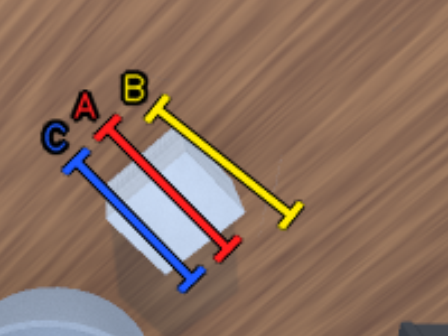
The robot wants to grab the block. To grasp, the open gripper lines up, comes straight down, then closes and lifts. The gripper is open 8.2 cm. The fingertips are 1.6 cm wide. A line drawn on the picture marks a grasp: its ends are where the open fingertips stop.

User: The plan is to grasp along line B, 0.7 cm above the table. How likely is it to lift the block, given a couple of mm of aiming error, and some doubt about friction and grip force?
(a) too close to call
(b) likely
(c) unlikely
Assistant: c
